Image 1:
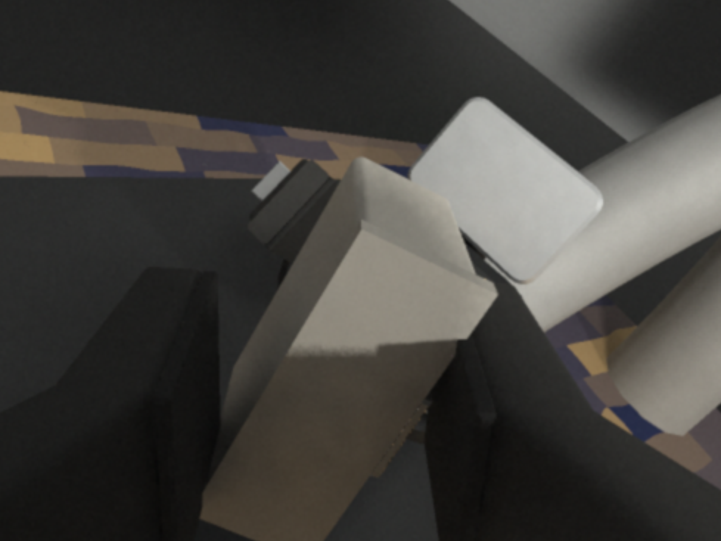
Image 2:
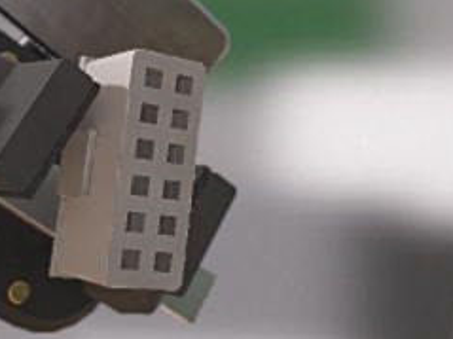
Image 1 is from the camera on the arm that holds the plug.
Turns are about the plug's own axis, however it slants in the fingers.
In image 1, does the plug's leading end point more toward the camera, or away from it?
Away
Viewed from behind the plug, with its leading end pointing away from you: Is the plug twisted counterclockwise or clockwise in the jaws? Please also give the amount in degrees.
Clockwise, 25.2°
